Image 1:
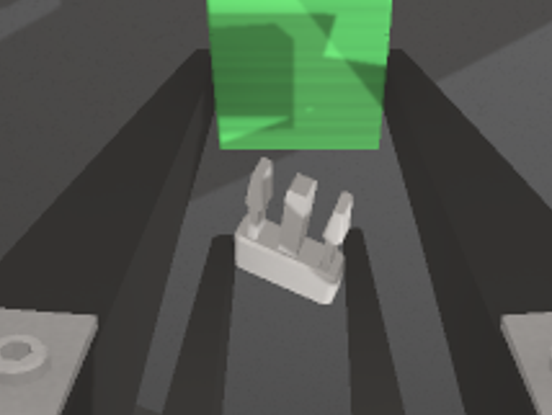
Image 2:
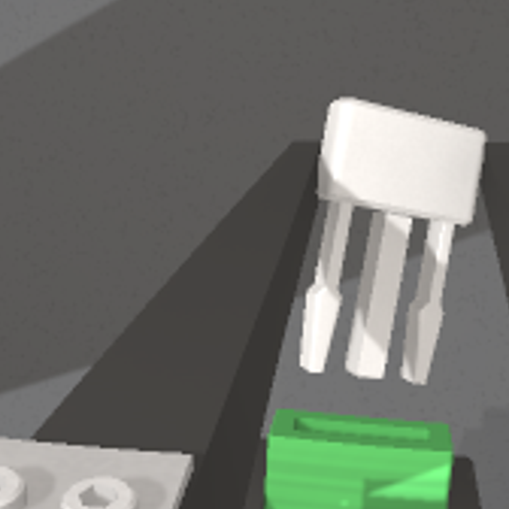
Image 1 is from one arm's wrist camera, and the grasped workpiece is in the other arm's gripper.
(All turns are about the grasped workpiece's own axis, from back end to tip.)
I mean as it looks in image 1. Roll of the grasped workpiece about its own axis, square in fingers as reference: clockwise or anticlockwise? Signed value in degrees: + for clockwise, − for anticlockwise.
+25
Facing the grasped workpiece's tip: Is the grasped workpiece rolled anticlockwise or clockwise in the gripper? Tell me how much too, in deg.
Clockwise, 25°
